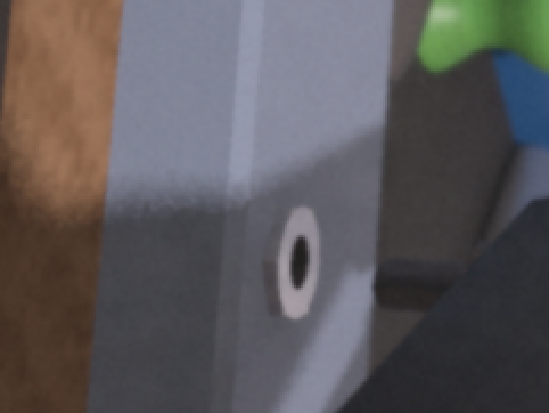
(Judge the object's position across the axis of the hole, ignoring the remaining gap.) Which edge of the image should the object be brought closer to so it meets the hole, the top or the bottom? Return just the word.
top
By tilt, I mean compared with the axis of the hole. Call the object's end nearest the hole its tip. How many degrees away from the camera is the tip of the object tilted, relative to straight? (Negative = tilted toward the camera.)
5°
